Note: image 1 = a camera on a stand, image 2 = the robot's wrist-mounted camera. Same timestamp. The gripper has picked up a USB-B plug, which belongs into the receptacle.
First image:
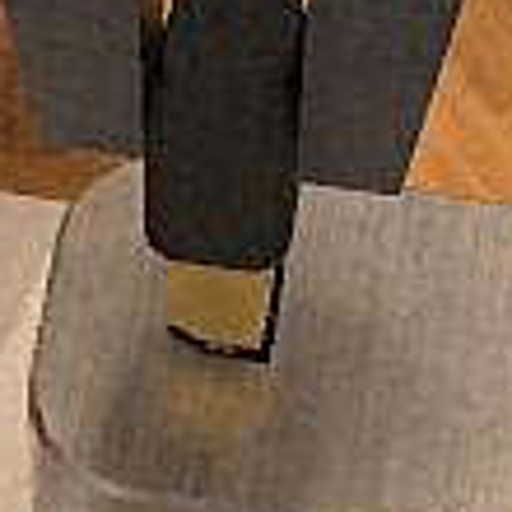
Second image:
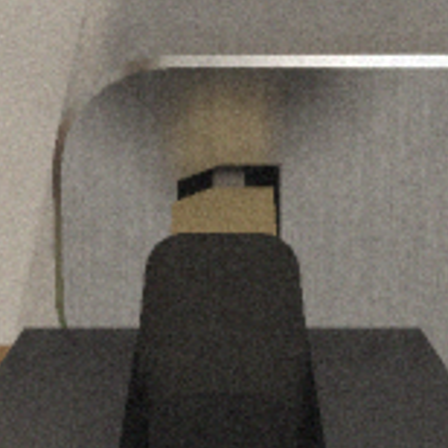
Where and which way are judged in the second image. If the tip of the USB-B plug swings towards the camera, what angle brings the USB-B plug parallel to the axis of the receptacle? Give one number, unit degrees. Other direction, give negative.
3
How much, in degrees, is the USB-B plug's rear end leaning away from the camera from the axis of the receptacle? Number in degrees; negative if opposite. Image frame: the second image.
-3
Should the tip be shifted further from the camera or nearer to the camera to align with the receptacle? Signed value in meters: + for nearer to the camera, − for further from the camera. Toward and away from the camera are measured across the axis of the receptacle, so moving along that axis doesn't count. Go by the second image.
0.0005
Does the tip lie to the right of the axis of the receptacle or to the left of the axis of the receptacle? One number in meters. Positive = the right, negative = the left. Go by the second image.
-0.0005
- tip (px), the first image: (218, 296)
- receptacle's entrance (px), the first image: (225, 305)
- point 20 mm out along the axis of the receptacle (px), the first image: (236, 156)
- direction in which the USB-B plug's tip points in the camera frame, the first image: [-0.06, 0.41, 0.91]
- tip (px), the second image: (222, 237)
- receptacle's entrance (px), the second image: (229, 217)
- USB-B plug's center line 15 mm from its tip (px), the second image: (222, 335)
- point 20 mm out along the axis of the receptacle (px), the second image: (233, 363)
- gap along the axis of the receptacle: 0.0022 m
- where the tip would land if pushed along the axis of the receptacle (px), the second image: (222, 224)
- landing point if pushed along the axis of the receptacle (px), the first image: (217, 311)
